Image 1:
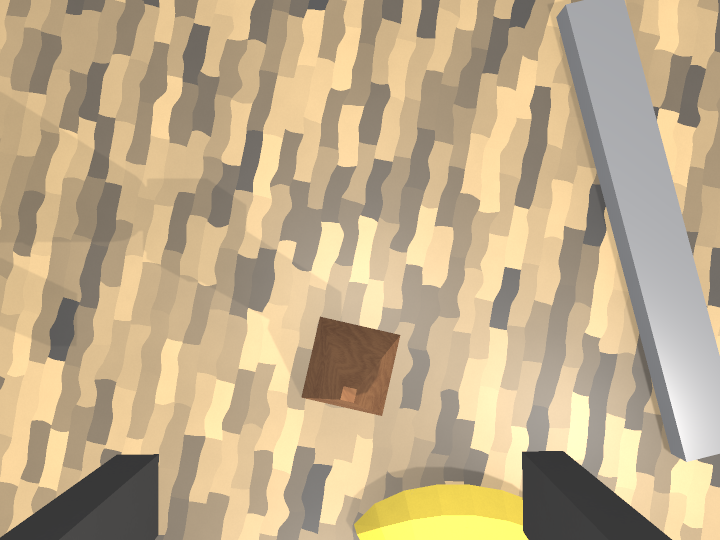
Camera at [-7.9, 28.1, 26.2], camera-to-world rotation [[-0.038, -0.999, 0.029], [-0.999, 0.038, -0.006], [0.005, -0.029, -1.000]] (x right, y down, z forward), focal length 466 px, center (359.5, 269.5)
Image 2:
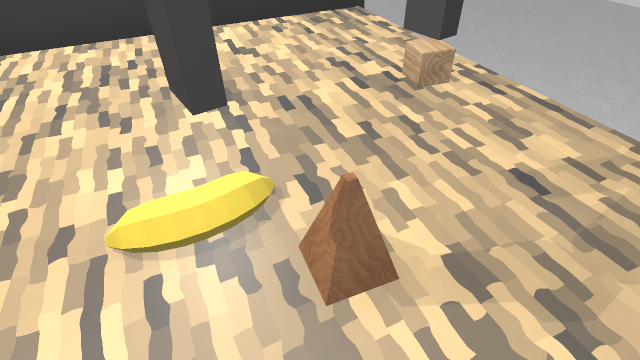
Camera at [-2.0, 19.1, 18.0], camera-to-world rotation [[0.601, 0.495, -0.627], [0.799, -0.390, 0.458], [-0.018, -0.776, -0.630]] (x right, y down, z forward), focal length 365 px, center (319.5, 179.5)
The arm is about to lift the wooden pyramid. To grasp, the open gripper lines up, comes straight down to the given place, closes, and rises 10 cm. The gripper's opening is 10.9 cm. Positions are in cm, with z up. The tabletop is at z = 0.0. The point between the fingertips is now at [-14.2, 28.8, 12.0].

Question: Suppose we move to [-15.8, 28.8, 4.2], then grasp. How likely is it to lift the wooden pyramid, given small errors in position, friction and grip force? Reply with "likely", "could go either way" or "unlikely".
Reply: unlikely

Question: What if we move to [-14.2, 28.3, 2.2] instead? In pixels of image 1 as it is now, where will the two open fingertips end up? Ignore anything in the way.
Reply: [250, 406] and [464, 405]

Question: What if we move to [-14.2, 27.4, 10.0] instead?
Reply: [226, 465] and [542, 462]
